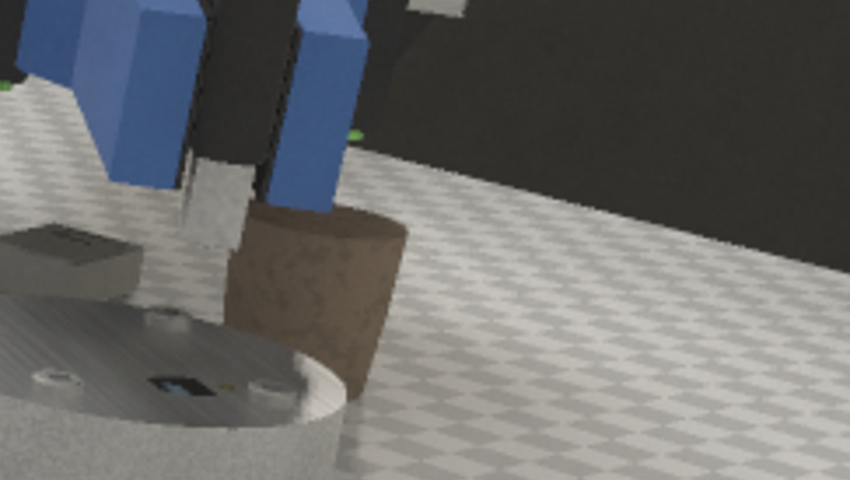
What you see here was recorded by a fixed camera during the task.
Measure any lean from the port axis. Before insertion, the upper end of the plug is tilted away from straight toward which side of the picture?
Right
